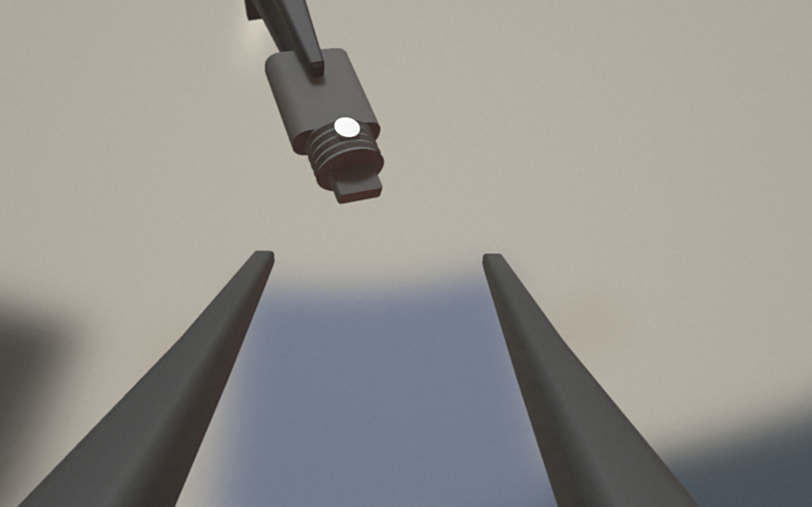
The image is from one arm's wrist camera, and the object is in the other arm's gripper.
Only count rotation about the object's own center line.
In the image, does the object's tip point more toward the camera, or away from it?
toward
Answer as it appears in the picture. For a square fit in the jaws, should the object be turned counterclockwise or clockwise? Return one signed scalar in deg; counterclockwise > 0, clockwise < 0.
6
